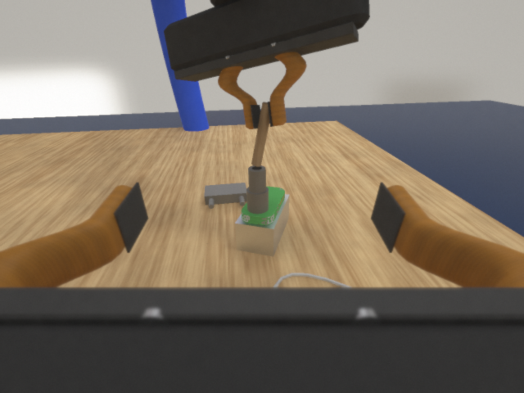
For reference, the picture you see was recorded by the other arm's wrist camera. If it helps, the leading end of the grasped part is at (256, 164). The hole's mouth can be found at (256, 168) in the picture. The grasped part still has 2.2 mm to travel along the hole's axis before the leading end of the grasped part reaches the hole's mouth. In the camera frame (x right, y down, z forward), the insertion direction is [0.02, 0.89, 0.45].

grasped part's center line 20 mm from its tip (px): (260, 140)
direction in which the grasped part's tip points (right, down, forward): [-0.18, 0.85, 0.49]
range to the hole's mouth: 21.9 cm
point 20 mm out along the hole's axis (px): (256, 143)
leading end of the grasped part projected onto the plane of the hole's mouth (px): (256, 166)
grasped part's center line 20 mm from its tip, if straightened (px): (255, 139)
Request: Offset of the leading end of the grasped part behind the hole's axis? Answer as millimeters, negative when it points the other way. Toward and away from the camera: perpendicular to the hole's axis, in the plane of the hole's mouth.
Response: 2.5
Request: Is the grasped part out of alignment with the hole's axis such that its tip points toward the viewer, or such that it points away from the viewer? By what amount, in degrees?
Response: 4 degrees away
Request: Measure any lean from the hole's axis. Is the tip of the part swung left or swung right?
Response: It's swung left.
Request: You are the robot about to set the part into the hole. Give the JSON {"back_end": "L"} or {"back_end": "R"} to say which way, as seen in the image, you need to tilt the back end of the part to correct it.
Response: {"back_end": "L"}
